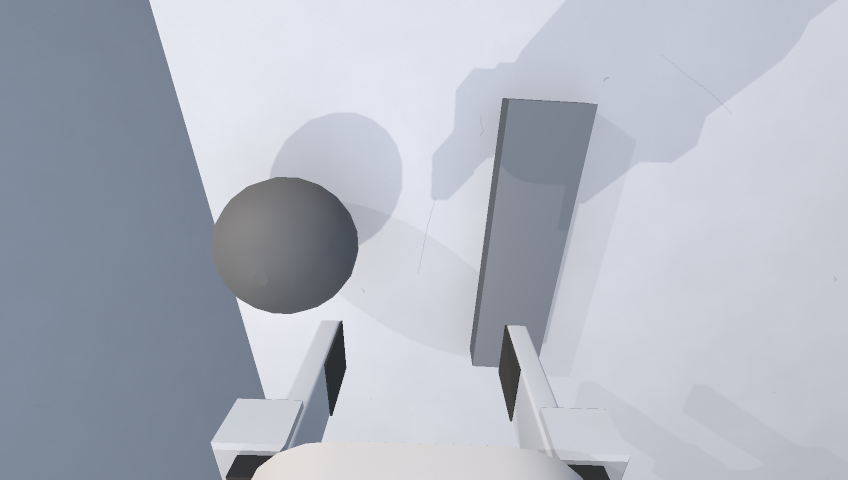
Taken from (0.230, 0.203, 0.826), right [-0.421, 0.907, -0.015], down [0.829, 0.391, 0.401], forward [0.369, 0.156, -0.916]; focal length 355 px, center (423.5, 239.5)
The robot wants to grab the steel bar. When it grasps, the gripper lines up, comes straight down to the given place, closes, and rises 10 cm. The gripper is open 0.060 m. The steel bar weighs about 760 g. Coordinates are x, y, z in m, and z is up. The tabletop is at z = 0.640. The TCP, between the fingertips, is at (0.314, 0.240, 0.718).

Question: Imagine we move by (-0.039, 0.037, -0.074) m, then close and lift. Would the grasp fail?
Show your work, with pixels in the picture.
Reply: Open fingertips: (461, 226) and (571, 229)
Their height above the table: 0.004 m
Way in: clear.
The fingers overlap it by 0.012 m from their tips.
Width at the pads: 0.039 m
Once gripped, the pads press on it head-on.
Weight: about 760 g
Center of mass: (521, 249), 0.012 m horizontally from the middle of where it's gripped
The pads can hold that.
Answer: No.

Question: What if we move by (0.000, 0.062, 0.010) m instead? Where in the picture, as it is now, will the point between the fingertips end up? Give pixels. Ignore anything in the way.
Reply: (568, 420)

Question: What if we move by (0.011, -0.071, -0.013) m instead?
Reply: (250, 282)

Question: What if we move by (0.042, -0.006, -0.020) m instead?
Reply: (374, 378)

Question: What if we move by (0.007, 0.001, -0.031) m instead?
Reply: (419, 312)
